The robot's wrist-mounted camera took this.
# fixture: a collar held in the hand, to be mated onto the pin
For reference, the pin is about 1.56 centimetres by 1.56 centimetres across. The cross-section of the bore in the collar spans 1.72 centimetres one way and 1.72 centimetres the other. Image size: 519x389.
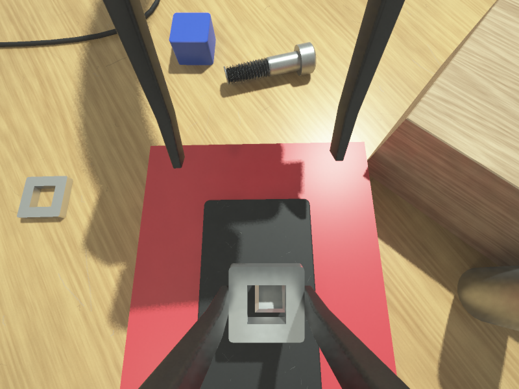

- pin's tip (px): (270, 296)
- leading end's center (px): (266, 298)
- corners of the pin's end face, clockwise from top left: (258, 283), (281, 283), (282, 308), (258, 308)
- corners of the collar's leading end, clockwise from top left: (230, 262), (301, 262), (301, 334), (230, 334)
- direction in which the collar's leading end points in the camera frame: [0.00, 0.00, 1.00]
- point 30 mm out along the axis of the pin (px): (271, 303)
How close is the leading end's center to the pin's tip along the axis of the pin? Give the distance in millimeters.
Can't tell exactly when looking along the axis: probably 0 to 14 mm. A look from the side would help.
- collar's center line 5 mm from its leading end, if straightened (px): (266, 299)
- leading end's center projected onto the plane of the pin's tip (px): (266, 296)
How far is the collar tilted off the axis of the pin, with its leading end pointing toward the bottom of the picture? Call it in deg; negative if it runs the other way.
-17
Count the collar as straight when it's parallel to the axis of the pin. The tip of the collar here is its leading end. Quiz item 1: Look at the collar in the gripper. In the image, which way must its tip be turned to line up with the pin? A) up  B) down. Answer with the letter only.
B
